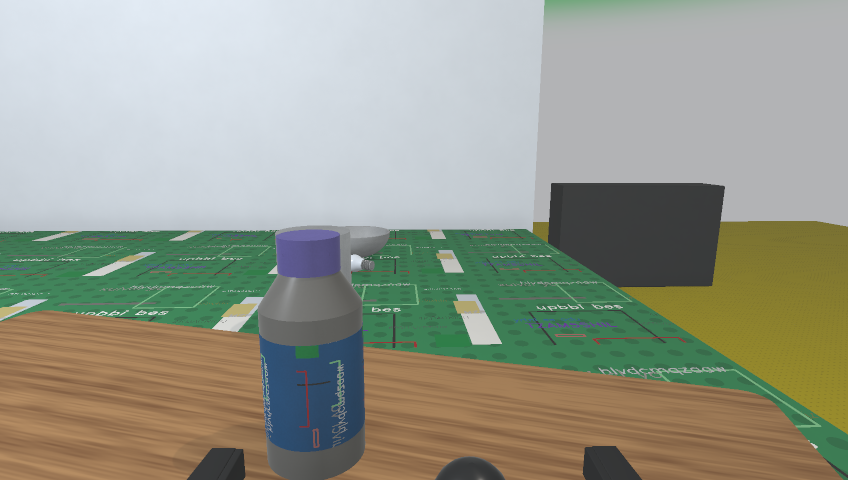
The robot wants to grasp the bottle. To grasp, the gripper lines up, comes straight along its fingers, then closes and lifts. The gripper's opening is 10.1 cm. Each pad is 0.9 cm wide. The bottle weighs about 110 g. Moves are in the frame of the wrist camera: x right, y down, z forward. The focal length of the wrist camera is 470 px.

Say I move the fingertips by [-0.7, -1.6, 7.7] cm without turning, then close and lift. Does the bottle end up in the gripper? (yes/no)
no
